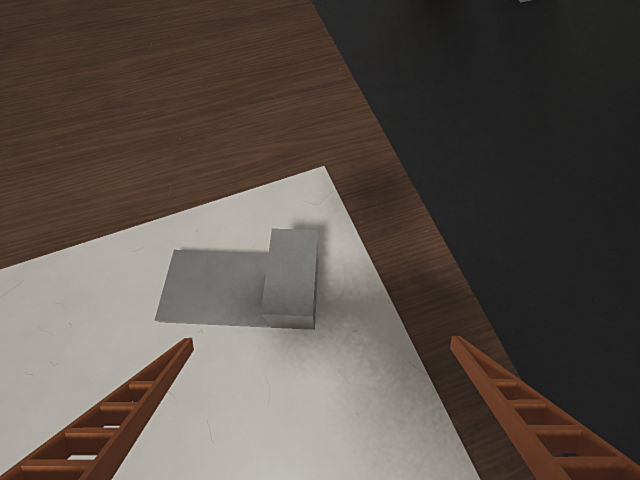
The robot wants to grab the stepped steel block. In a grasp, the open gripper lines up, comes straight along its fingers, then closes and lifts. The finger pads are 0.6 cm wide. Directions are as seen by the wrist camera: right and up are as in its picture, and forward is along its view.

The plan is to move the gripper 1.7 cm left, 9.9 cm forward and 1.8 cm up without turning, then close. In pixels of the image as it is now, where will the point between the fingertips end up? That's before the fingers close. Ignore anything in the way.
(297, 271)

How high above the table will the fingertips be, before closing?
2.7 cm

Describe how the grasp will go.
It's held firmly, and lifts cleanly.
